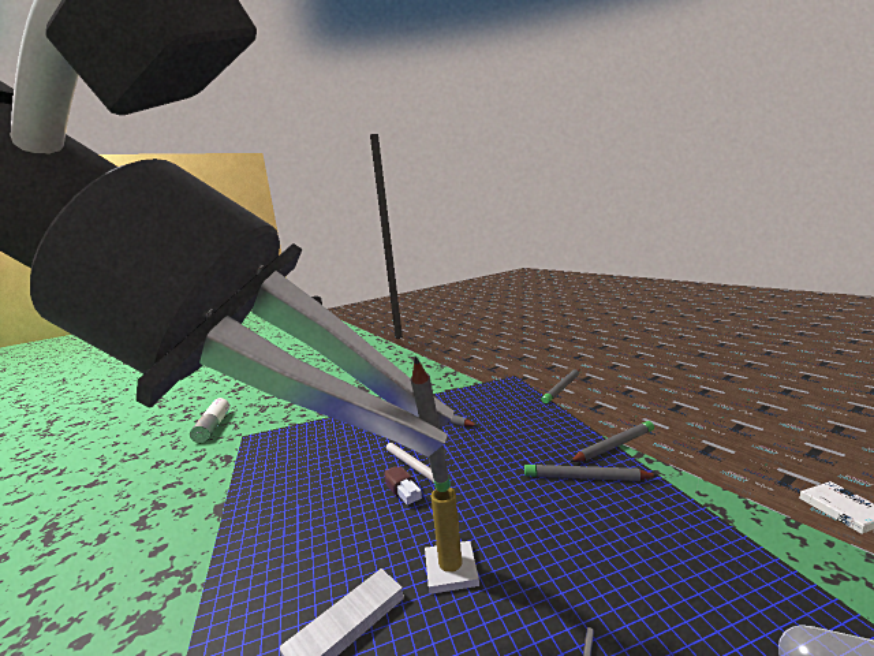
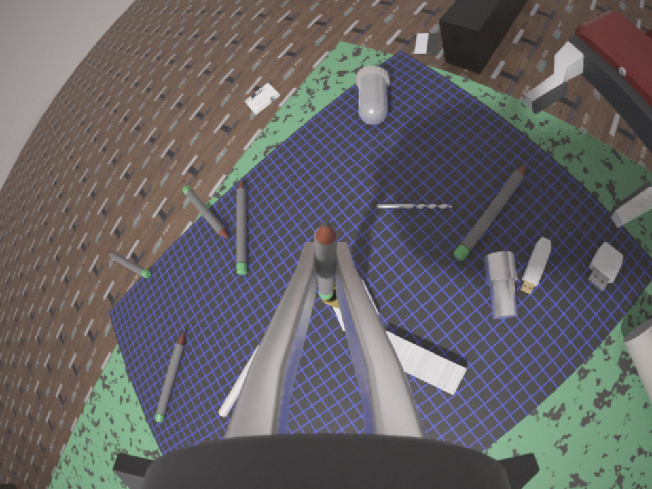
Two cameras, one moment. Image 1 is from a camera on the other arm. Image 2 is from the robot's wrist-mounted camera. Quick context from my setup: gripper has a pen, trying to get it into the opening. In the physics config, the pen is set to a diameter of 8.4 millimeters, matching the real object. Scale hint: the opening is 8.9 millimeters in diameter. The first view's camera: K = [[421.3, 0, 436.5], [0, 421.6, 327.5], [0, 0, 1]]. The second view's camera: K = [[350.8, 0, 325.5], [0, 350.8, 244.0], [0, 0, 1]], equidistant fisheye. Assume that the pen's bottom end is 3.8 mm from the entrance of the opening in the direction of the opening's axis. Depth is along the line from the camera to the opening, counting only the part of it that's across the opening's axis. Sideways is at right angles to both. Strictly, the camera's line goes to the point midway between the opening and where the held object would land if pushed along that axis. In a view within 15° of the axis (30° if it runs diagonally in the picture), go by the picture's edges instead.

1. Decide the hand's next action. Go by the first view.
Tilt the pen's tail end 4 deg right and 20 deg to the far side, pivoting on its leading end. Shift the pen 0.002 m to the near side. Then push it straight in.
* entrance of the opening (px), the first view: x=443, y=493
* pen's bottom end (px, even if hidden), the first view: x=443, y=485
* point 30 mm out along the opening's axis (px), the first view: x=438, y=444
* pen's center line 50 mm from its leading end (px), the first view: x=429, y=423
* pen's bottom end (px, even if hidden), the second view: x=326, y=292
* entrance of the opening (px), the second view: x=330, y=293
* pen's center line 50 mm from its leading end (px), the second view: x=326, y=263
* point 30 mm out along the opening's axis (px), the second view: x=310, y=282
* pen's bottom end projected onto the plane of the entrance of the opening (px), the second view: x=328, y=293
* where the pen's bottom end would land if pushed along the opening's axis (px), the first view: x=443, y=491

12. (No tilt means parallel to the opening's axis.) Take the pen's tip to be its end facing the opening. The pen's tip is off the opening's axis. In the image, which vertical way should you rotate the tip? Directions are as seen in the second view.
Up

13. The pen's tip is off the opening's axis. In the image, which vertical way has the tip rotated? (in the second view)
Down

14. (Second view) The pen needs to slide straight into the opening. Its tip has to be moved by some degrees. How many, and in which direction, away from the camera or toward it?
16 degrees, toward the camera.
